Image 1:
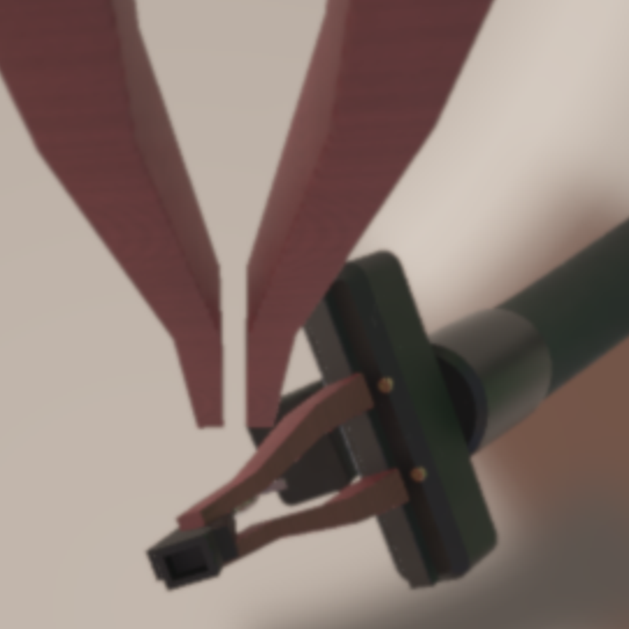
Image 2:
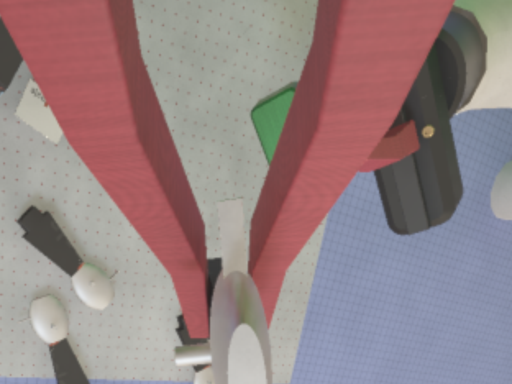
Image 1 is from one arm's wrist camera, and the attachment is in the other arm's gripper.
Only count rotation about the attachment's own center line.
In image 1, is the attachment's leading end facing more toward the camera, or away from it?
toward
